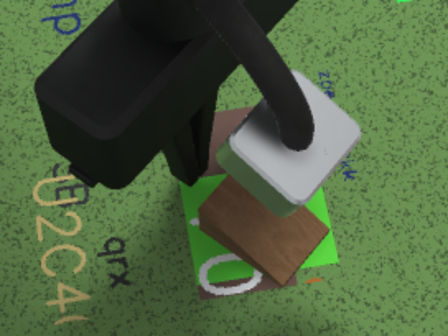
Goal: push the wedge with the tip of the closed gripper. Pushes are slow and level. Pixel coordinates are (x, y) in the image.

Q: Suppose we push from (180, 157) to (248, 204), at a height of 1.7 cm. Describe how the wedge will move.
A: It slides along with almost no turn.
